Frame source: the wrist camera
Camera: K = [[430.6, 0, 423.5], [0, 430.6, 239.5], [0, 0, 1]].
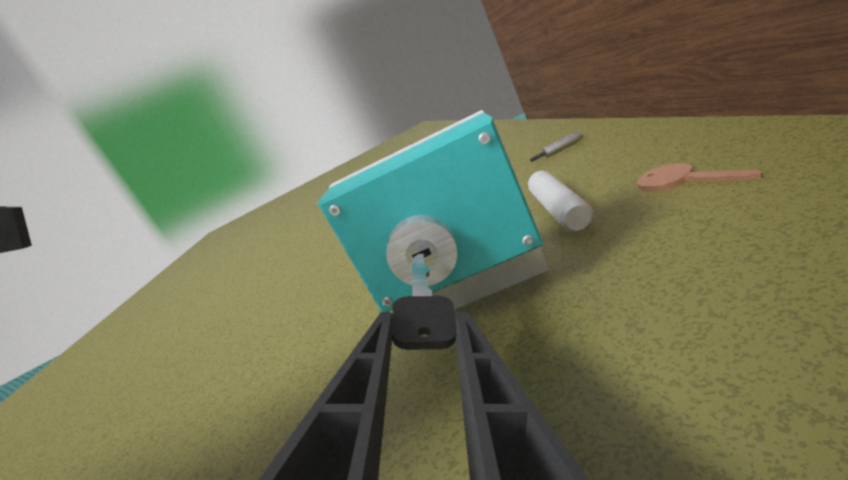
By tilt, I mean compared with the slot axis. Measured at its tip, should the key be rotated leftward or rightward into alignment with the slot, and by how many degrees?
Rightward, 2°
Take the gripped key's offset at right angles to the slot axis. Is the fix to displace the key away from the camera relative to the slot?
Yes
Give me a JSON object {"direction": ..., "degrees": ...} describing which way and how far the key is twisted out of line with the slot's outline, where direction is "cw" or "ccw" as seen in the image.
{"direction": "cw", "degrees": 26}
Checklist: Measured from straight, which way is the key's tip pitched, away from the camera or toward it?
The tip is pitched 15° toward the camera.
